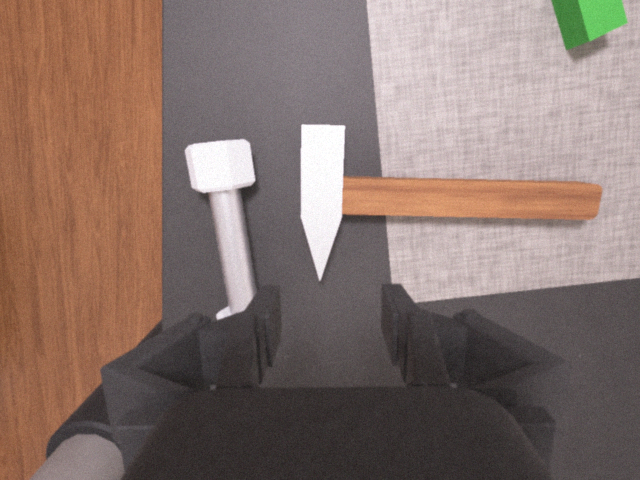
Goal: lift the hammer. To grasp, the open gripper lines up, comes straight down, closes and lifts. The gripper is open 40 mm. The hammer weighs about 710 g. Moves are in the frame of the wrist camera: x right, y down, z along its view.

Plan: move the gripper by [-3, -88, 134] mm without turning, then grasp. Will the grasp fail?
No

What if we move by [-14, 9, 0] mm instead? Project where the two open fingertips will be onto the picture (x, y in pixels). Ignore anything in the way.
[245, 329] and [345, 328]

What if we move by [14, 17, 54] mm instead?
[316, 321] and [390, 320]

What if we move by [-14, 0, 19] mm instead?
[254, 299] and [343, 297]

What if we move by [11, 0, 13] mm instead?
[310, 302] and [402, 300]

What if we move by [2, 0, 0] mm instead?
[285, 307] and [385, 306]

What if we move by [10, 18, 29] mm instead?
[307, 334] and [391, 333]

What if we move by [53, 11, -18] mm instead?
[424, 346] and [539, 344]
